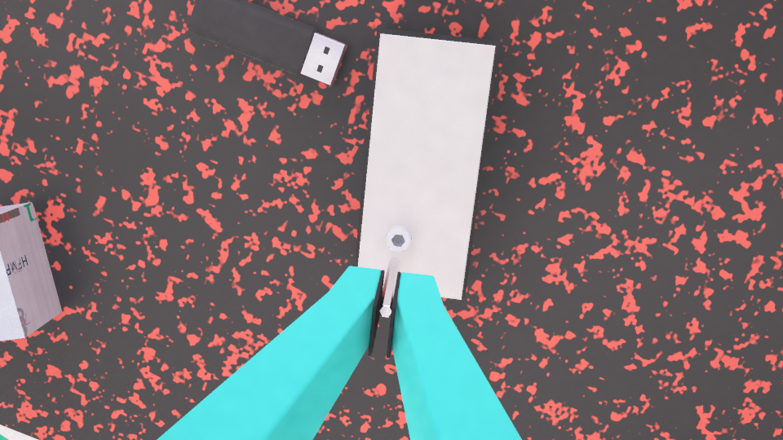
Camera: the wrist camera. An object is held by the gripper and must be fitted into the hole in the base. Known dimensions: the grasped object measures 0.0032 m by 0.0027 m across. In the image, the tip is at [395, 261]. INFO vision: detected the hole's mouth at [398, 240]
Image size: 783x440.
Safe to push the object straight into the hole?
Yes. It's lined up and straight, so push it straight in.

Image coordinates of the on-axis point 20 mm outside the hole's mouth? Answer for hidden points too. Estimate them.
[394, 260]

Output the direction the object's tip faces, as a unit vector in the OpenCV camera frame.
[0.06, -0.24, 0.97]

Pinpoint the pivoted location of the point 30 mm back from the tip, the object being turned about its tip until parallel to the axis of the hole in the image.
[387, 300]

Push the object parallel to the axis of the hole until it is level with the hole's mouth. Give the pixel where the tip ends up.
[398, 240]

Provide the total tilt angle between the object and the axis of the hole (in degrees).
0.3 degrees
